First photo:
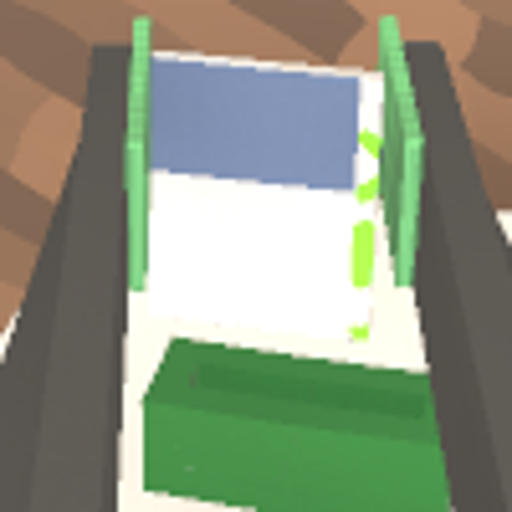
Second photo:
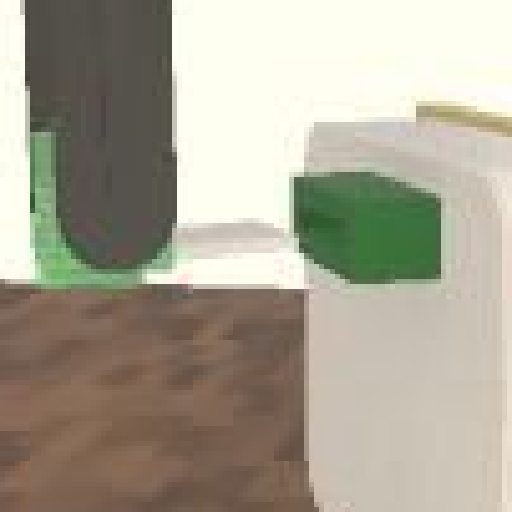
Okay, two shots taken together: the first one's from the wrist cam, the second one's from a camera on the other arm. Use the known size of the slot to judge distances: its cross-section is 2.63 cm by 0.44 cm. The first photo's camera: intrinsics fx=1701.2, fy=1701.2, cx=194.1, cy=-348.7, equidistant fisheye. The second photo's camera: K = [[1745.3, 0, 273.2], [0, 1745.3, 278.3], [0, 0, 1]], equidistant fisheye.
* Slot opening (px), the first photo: (307, 391)
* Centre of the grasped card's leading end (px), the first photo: (259, 324)
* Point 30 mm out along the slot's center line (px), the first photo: (318, 165)
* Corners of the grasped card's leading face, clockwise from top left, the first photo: (153, 305), (369, 331), (367, 342), (149, 315)
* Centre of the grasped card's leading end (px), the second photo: (277, 234)
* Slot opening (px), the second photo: (320, 226)
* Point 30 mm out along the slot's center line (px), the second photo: (132, 237)
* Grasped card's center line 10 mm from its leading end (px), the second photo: (213, 240)
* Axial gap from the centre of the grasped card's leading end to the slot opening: 9 mm
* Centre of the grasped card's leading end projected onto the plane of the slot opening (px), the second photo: (331, 231)
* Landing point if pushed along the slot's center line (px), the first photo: (257, 384)
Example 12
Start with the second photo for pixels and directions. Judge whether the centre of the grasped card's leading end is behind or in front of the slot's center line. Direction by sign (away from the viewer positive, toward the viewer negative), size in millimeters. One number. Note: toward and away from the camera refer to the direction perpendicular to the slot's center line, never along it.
-6
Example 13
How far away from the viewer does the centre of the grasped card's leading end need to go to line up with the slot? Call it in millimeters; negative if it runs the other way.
6
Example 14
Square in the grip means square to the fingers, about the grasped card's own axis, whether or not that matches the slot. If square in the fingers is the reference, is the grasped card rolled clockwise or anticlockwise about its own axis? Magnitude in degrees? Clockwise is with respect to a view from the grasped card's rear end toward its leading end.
Clockwise, 12.5°
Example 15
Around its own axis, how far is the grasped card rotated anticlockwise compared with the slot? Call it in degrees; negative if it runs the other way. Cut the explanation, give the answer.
2.3
